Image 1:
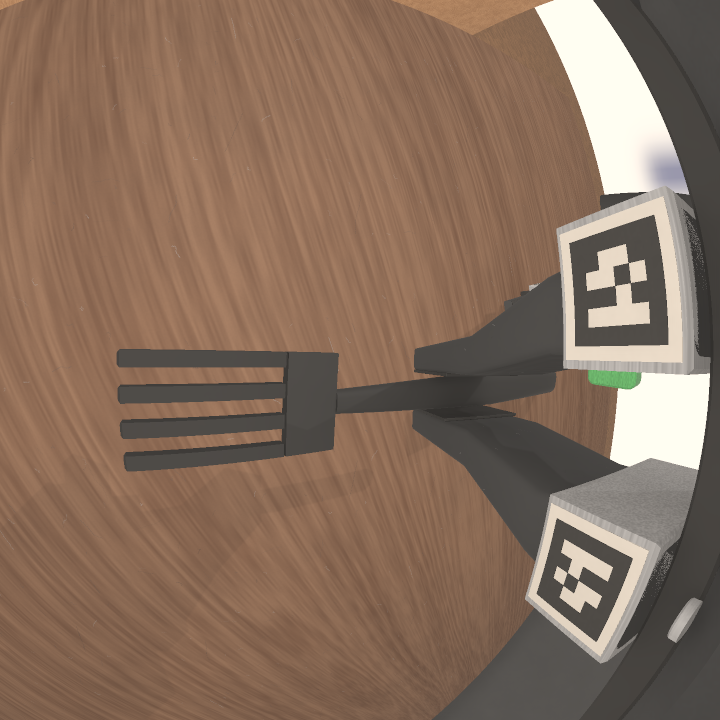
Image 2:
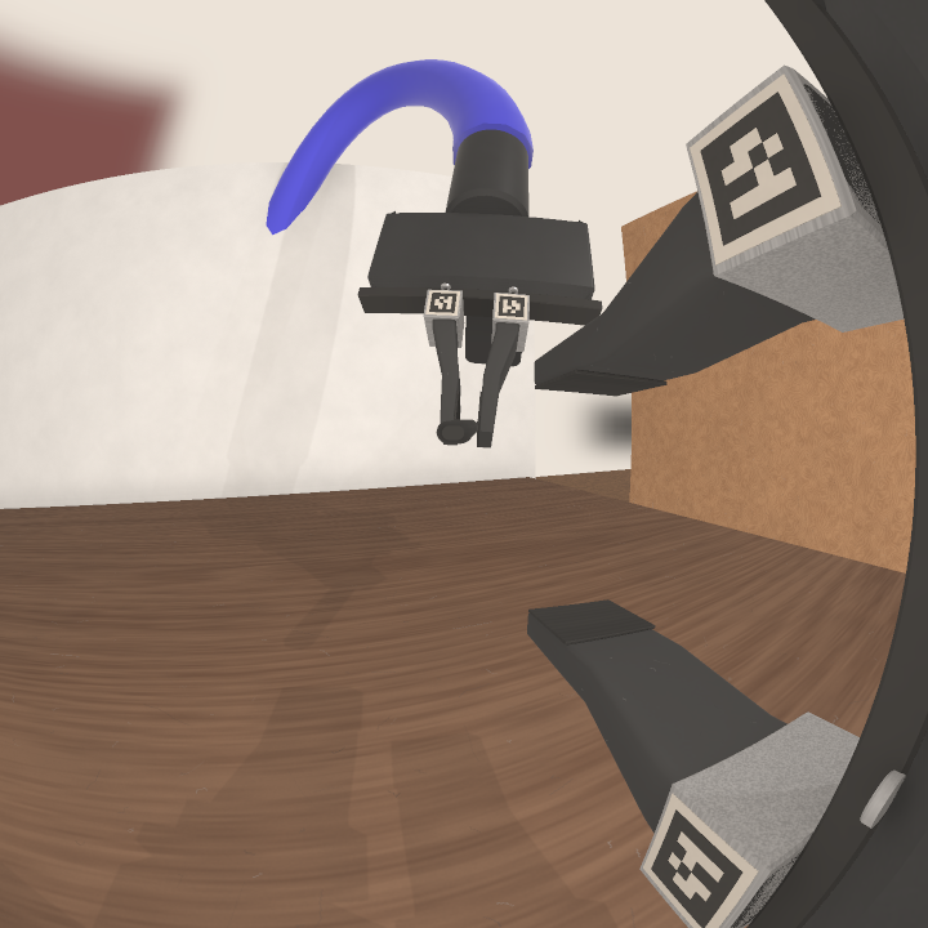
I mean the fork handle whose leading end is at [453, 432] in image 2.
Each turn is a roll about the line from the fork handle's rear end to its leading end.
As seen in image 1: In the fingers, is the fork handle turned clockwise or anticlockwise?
Clockwise
